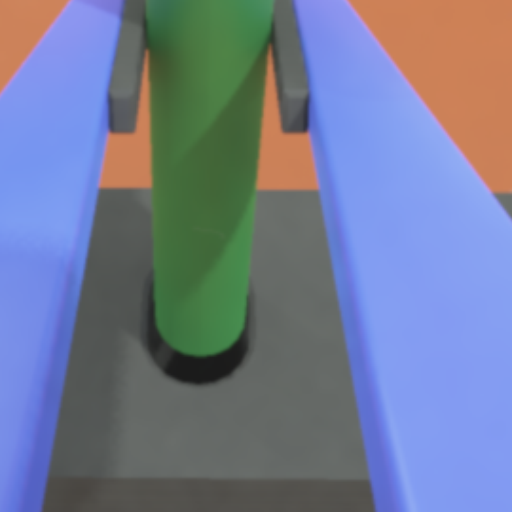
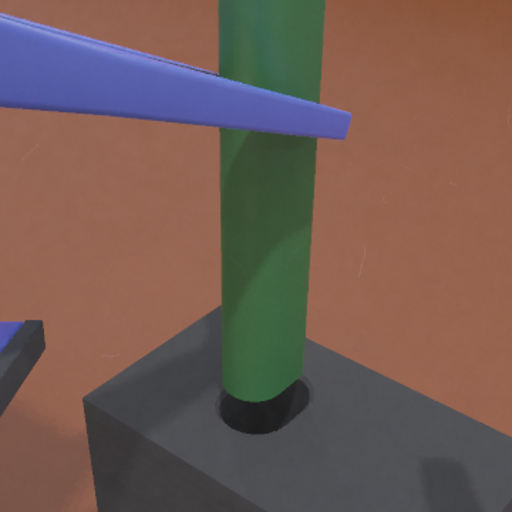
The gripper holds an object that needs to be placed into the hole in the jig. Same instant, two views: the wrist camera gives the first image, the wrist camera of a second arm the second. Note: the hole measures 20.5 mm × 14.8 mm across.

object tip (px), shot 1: (200, 294)
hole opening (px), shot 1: (198, 313)
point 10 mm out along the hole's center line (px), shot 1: (199, 277)
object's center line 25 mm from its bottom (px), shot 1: (203, 190)
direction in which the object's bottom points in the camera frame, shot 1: [-0.02, 0.70, 0.71]
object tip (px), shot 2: (263, 373)
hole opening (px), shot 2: (265, 398)
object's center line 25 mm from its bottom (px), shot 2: (266, 265)
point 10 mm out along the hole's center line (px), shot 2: (266, 359)
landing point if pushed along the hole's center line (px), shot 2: (262, 401)
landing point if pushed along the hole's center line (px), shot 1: (199, 320)

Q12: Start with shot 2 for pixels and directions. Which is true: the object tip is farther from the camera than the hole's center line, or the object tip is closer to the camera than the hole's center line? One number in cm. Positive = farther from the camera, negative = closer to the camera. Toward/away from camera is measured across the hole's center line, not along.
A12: -0.1
